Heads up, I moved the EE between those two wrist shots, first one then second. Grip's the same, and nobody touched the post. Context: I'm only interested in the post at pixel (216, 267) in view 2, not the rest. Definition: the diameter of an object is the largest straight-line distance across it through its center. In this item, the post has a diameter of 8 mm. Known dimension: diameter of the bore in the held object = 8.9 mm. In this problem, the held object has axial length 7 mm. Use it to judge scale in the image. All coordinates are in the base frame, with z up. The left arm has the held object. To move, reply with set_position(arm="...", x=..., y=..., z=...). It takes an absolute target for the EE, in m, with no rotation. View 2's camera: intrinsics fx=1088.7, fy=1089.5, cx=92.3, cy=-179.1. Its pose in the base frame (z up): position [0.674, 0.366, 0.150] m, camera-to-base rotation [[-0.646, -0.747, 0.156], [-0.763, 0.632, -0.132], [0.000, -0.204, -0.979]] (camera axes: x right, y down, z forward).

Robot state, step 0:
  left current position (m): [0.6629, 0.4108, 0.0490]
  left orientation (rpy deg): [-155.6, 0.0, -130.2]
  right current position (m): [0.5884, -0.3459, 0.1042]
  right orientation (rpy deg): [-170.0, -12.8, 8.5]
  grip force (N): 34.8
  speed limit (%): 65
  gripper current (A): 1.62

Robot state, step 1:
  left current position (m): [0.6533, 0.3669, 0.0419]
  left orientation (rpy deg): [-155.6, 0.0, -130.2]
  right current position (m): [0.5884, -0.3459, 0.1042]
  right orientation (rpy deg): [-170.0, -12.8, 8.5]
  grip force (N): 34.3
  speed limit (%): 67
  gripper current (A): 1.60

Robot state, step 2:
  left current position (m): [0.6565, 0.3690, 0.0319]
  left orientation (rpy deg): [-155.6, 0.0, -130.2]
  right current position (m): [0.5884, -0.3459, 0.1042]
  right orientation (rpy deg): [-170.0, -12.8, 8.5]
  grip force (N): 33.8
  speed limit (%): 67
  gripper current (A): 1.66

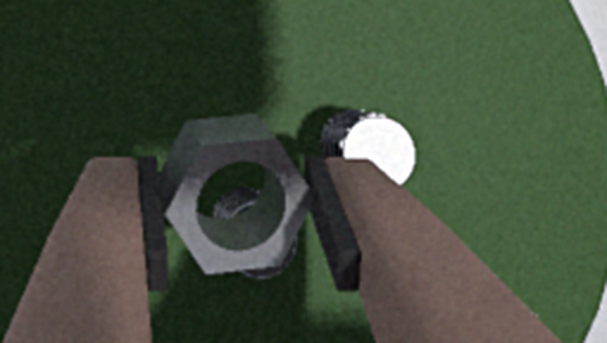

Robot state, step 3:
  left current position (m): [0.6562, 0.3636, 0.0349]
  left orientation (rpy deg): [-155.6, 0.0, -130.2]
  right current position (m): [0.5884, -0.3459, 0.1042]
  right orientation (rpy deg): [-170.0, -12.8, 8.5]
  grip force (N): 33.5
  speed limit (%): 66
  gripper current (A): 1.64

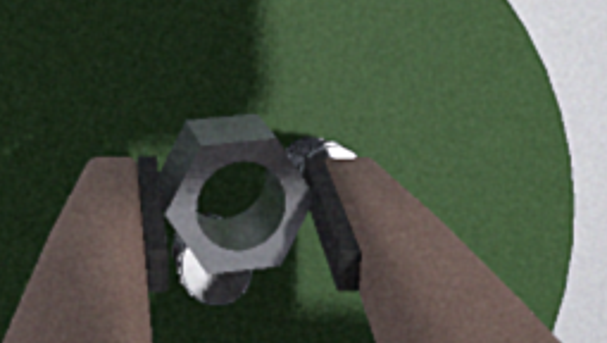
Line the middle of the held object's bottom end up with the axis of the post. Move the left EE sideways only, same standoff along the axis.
set_position(arm="left", x=0.6486, y=0.3702, z=0.0349)

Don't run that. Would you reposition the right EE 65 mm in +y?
set_position(arm="right", x=0.5884, y=-0.2809, z=0.1042)
